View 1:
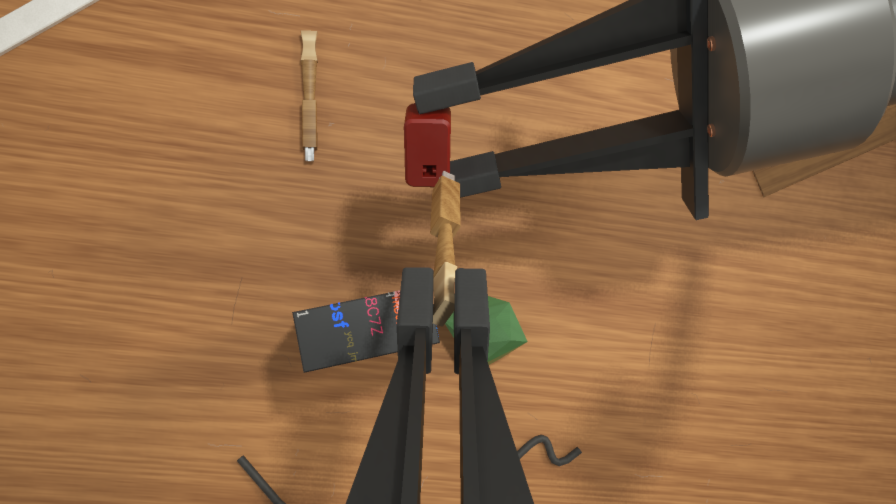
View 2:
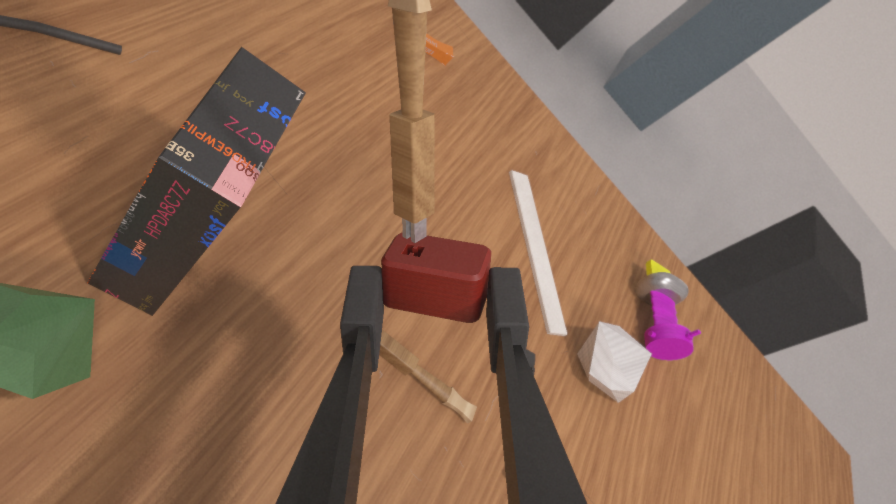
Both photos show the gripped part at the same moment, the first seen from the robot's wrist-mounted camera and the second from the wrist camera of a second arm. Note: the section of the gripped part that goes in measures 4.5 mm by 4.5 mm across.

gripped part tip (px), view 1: [446, 177]
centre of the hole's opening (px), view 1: [429, 171]
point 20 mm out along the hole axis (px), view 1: [427, 197]
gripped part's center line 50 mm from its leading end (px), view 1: [444, 258]
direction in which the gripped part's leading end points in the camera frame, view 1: [0.01, -0.60, 0.80]
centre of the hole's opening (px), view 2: [413, 250]
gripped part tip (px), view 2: [414, 236]
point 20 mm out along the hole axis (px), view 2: [413, 188]
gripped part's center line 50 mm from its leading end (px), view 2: [410, 47]
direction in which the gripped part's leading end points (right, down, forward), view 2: [-0.01, 0.83, 0.56]
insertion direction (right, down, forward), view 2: [-0.03, 0.82, 0.57]
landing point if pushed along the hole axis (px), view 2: [414, 264]
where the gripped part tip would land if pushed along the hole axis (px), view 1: [446, 166]
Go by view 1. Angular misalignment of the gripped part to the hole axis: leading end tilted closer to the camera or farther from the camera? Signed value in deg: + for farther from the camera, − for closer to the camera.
-1
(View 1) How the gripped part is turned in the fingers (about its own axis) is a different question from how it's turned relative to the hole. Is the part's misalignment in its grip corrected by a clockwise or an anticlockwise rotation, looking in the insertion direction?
Anticlockwise
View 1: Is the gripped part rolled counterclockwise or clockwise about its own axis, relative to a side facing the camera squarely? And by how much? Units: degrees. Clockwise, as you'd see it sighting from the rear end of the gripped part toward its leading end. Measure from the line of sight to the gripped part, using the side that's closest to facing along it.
clockwise, 27°
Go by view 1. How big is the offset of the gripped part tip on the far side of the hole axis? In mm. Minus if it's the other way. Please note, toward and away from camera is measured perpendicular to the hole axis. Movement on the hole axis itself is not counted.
-3
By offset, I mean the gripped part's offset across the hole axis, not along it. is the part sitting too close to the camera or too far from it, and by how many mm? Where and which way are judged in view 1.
too close to the camera, 3 mm
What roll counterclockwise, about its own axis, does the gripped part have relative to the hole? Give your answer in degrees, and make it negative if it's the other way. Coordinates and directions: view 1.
-27
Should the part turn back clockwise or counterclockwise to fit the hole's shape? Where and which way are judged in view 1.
counterclockwise
